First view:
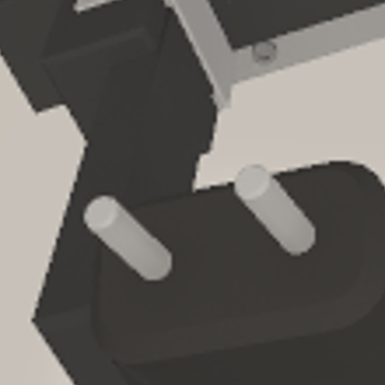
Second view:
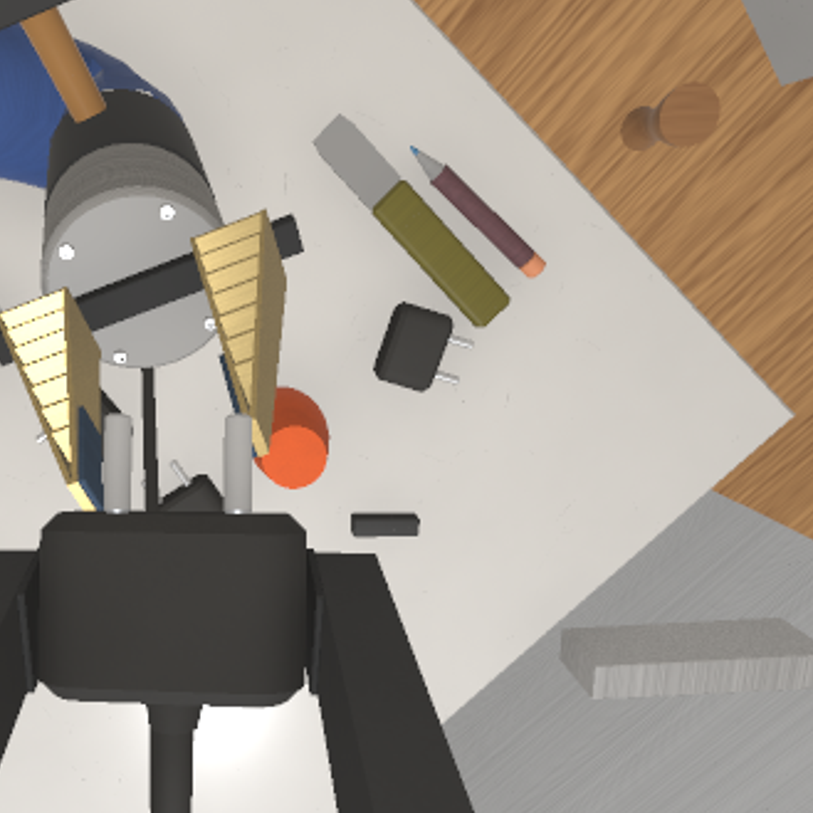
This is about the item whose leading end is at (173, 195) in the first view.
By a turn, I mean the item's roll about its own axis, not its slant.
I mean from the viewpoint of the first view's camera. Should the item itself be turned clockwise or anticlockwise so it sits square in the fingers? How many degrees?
5 degrees anticlockwise
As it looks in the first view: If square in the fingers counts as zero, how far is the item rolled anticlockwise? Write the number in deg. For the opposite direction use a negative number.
-5
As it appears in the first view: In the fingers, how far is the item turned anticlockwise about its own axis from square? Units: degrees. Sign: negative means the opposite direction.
-5
